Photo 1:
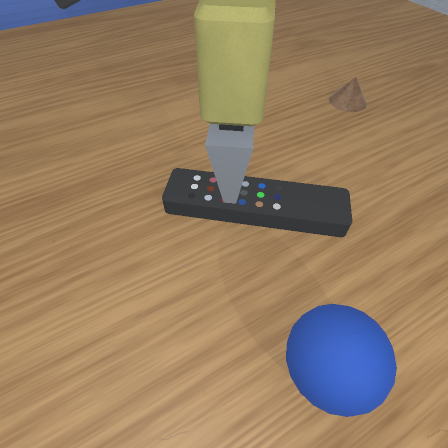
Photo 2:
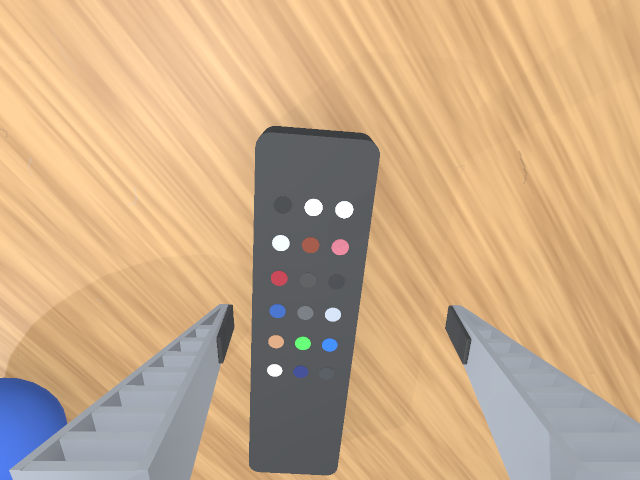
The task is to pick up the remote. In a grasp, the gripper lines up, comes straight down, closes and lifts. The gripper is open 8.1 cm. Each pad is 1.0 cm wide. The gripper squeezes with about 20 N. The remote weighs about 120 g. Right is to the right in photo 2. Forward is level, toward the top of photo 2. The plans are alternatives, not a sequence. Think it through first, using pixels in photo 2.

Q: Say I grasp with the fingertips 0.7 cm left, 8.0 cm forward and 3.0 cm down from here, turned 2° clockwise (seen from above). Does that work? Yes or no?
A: Open fingertips: [211, 83] and [428, 96]
Their height above the table: 0.8 cm
Way in: clear.
Between the pads: nothing. They close 1.0 cm to the side of it.
Answer: No

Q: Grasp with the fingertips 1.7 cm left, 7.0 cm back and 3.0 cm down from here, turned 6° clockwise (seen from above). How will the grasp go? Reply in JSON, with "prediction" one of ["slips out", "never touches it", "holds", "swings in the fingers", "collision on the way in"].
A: Open fingertips: [221, 394] and [379, 408]
Their height above the table: 0.8 cm
Way in: clear.
The fingers overlap it by 1.0 cm from their tips.
Width at the pads: 4.6 cm
Once gripped, the pads press on it head-on.
Weight: about 120 g
Center of mass: [304, 323], 4.8 cm horizontally from the middle of where it's gripped
The pads can hold that.
Answer: {"prediction": "holds"}

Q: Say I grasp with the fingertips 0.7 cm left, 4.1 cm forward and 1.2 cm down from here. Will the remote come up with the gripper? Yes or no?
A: Open fingertips: [213, 201] and [432, 203]
Their height above the table: 2.5 cm
Way in: clear.
Between the pads: nothing. They close 0.7 cm short of it.
Answer: No
